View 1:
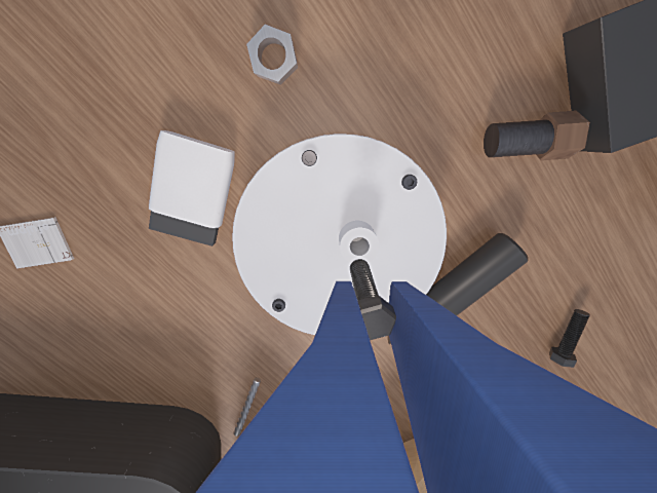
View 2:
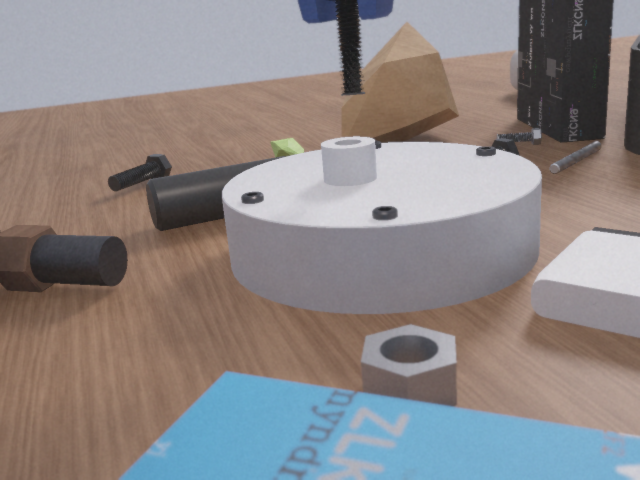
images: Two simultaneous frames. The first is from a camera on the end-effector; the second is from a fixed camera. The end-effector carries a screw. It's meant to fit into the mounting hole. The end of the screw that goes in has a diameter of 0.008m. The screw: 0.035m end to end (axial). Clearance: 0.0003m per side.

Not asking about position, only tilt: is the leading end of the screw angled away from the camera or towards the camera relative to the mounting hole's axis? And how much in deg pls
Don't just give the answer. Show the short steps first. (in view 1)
If it were straight, the screw would be seen about 24° from end-on
It's seen about 31° from end-on
Its back end leans 31 - 24 = 7° away from the camera, so its leading end points towards the camera
Answer: 7 degrees towards

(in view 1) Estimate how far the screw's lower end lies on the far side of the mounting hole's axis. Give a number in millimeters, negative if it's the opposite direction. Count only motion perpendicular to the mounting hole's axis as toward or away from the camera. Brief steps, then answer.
View 1: leading end at (359, 267), mounting hole at (359, 246)
View 2: leading end at (353, 94), mounting hole at (347, 142)
Let g be the gap along the axis, d the offset away from view 1's camera, and s the offset to the right in view 1
s ≈ -2.6 mm
In view 1 it looks 7.7 mm out along the axis: 0.34 g + 0.94 d + 0.02 s = 7.7
In view 2 it looks 14.6 mm out along the axis: 0.98 g + 0.2 d + 0.01 s = 14.6
Solving: g = 14.3 mm, d = 3.1 mm
Answer: +3.1

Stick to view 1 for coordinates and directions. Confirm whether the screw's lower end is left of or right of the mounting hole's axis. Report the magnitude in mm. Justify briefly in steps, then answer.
Leading end at (359, 267), mounting hole at (359, 246)
Gap along the axis ≈ 14.3 mm
Pushed straight in, it lands at (355, 254)
Its miss has a component of 5.8 px left
Scale that way ≈ 2.29 px/mm
Offset = 5.8 / 2.29 = 2.5 mm
Answer: 2.5 mm left
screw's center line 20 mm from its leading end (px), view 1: (367, 296)
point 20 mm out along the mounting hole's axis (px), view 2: (343, 78)
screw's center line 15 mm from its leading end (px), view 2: (350, 45)
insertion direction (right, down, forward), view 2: [0.08, 0.94, 0.34]
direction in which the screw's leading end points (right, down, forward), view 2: [0.07, 0.98, 0.21]
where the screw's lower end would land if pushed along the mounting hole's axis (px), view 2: (356, 139)

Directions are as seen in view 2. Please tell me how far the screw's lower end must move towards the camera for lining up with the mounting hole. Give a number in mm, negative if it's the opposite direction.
+2.9
